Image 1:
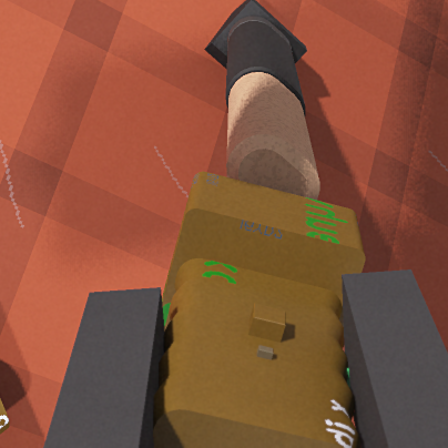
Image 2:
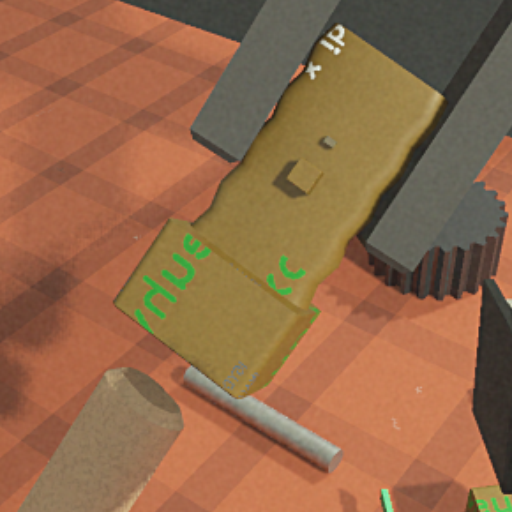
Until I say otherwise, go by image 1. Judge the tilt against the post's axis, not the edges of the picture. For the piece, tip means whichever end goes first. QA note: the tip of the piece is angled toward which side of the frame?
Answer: Right
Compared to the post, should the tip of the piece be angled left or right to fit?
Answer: Left.
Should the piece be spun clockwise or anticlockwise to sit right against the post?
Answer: clockwise
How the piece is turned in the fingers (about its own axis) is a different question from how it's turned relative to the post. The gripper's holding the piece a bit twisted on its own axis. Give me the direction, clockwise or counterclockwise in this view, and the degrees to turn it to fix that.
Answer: Counterclockwise, 18.3°
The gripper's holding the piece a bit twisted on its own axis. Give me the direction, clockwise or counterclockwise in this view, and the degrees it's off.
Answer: Clockwise, 18.3°
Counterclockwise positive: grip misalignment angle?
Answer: -18.3°
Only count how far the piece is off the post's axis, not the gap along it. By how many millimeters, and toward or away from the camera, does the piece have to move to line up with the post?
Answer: 9.5 mm toward the camera.
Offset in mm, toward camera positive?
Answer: -9.5 mm
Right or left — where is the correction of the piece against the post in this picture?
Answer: Right
